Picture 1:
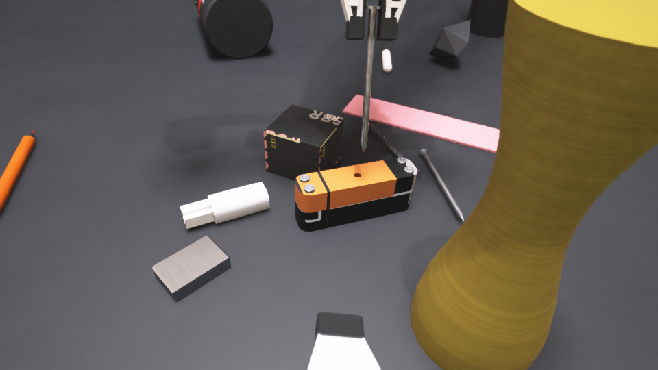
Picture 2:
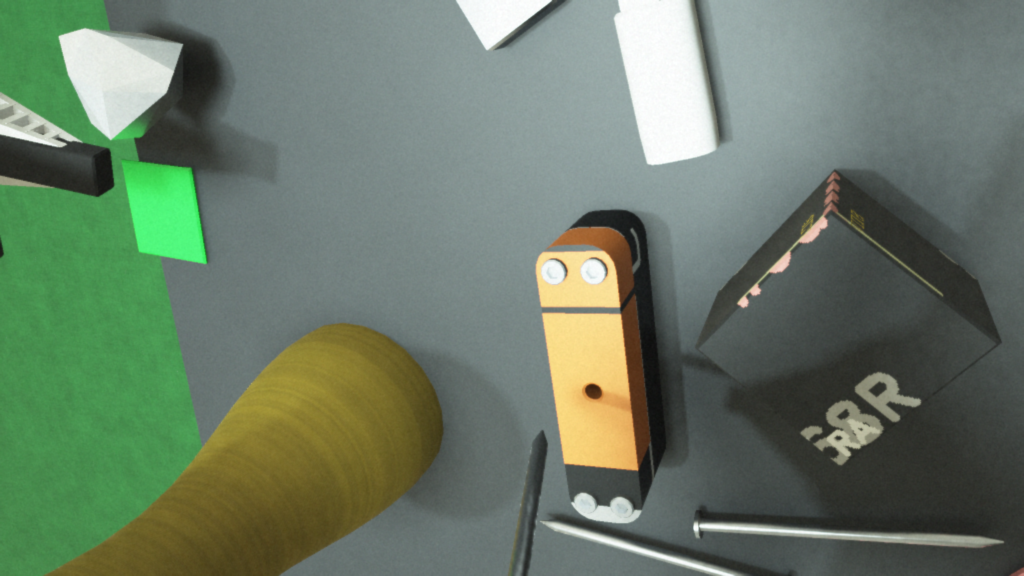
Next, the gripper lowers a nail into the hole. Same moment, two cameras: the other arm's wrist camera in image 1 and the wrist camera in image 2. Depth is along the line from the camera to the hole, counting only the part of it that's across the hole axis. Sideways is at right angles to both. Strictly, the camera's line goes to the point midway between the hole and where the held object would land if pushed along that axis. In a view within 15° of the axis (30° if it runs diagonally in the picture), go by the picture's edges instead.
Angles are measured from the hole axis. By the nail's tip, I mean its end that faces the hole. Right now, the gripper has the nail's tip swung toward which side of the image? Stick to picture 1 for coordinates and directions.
Right

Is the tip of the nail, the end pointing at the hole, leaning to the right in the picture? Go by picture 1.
Yes

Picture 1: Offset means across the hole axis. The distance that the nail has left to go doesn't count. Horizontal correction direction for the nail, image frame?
left

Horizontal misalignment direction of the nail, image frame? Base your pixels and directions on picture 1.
right

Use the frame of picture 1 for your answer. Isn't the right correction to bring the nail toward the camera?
No

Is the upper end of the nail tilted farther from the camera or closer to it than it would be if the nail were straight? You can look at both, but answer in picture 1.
farther
